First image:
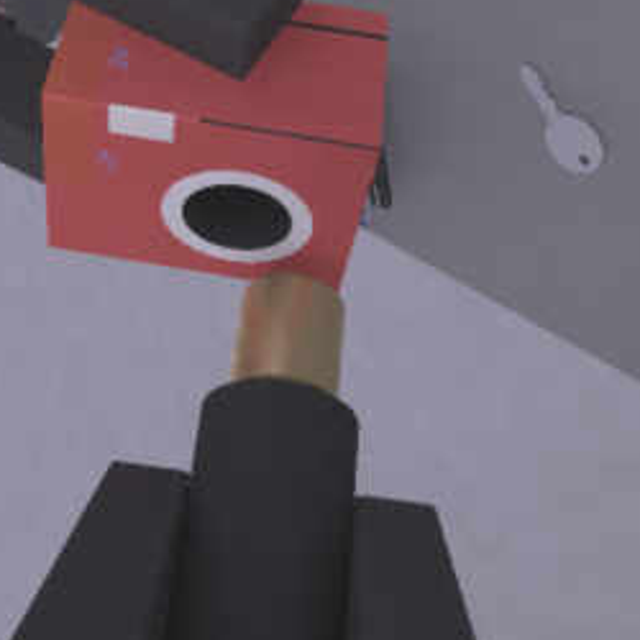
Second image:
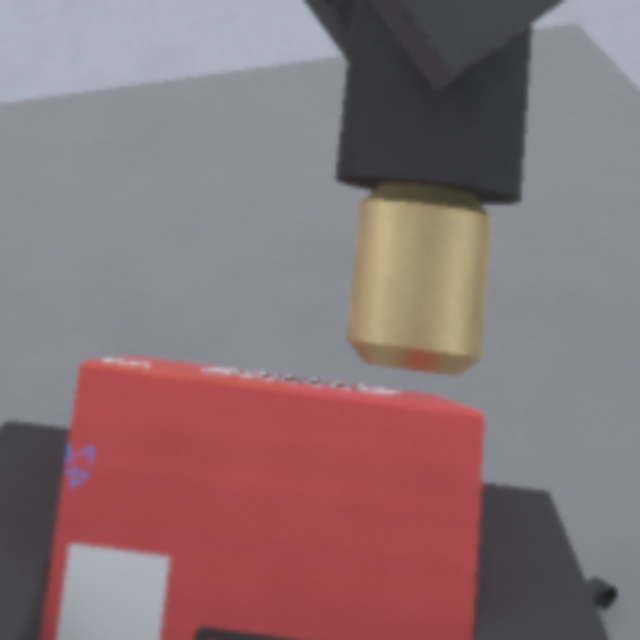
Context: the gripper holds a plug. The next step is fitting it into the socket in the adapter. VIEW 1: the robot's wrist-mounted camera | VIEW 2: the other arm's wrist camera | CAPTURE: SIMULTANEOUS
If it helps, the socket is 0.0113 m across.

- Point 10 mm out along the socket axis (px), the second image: x=314, y=243
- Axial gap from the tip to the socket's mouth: 1.7 mm
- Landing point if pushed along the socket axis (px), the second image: x=410, y=392
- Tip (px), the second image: x=411, y=369
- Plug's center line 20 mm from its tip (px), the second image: x=433, y=117
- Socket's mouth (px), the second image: x=301, y=380
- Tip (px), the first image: x=294, y=290
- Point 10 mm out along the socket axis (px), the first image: x=222, y=305
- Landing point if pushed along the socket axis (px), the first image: x=296, y=276

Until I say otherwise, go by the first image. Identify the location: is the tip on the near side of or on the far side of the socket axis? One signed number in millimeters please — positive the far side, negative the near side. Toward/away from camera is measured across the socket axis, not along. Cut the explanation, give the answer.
9.0

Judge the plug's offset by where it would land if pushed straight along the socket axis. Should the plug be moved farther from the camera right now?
No

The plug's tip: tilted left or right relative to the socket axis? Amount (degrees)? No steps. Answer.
Right, 0.2°
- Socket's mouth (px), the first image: x=236, y=218

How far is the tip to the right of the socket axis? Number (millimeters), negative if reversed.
6.8

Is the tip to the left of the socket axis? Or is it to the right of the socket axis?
Right
